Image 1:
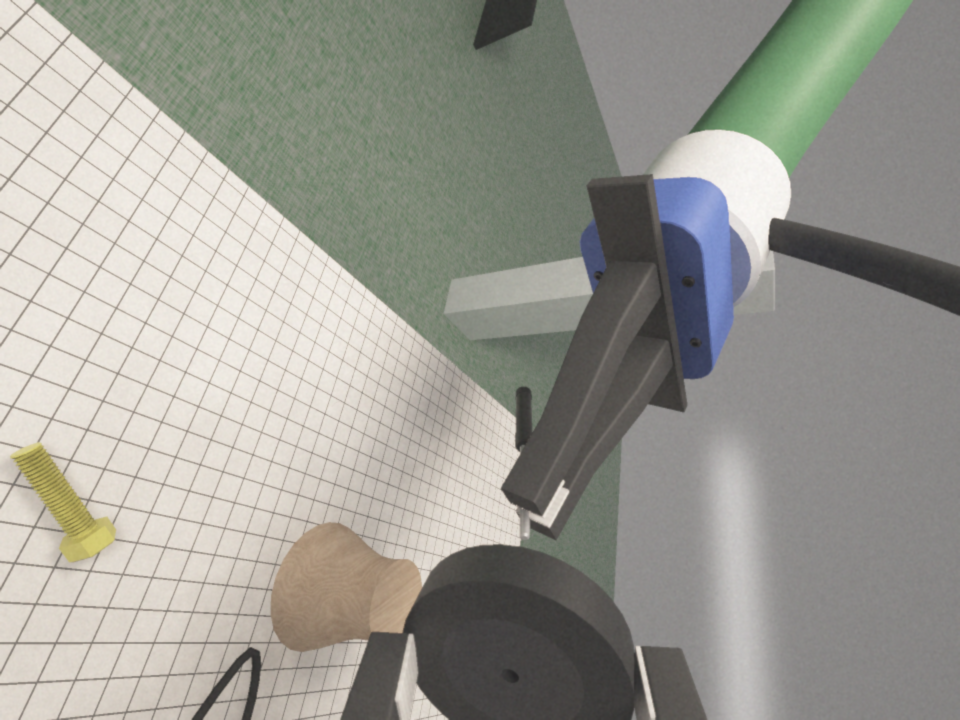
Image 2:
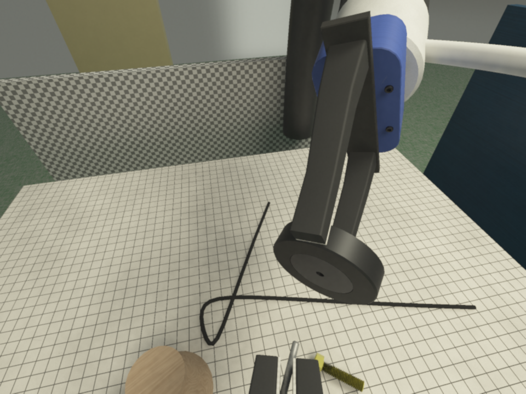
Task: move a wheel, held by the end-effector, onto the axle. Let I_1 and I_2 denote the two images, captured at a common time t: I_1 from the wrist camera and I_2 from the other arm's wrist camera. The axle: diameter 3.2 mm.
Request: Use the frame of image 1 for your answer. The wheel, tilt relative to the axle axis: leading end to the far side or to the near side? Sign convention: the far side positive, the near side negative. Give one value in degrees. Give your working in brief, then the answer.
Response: Leading end at (521, 630)
10 mm back along its center line: (512, 666)
If it were straight, that would be at (521, 671)
The difference has a component of 3.1 px to the near side
At about 2.48 px/mm, that's 3.1 / 2.48 = 1.2 mm
Its back end leans asin(1.2 / 10) = 7° that way, so its leading end points to the far side
Answer: +7
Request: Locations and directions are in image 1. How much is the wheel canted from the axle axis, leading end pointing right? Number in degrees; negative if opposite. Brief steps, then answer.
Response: Leading end at (521, 630)
10 mm back along its center line: (512, 666)
If it were straight, that would be at (521, 671)
The difference has a component of 8.9 px left
At about 4.23 px/mm, that's 8.9 / 4.23 = 2.1 mm
Its back end leans asin(2.1 / 10) = 12° that way, so its leading end points right
Answer: +12
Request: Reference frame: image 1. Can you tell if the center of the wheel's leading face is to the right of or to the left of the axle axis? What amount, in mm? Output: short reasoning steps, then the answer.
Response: Leading end at (521, 630), axle at (524, 538)
Gap along the axis ≈ 32.7 mm
Pushed straight on, it lands at (521, 530)
Its miss has a component of 3.0 px left
Scale that way ≈ 3.16 px/mm
Offset = 3.0 / 3.16 = 0.9 mm
Answer: 0.9 mm left
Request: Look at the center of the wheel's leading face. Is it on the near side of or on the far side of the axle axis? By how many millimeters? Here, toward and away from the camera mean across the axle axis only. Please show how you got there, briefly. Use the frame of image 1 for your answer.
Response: Image 1: leading end at (521, 630), axle at (524, 538)
Image 2: leading end at (319, 274), axle at (296, 341)
Let g be the gap along the axis, d the offset away from image 1's camera, and s the offset to the right in image 1
s ≈ -1.0 mm
In image 1 it looks 22.2 mm out along the axis: 0.74 g + 0.67 d = 22.2
In image 2 it looks 3.3 mm across the axis (right is positive): -0.96 d - 0.28 s = 3.3
Solving: g = 32.8 mm, d = -3.1 mm
Answer: 3.1 mm to the near side
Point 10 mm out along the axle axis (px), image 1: (524, 564)
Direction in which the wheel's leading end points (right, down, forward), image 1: [0.29, -0.34, 0.89]
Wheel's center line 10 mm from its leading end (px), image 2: (327, 257)
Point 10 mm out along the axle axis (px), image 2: (302, 318)
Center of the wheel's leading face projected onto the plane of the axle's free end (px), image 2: (303, 344)
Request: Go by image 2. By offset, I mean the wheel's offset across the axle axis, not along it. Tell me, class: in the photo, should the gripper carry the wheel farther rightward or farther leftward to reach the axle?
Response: It should carry it farther leftward.
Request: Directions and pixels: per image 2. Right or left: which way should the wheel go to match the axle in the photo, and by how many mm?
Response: Left, 3.3 mm
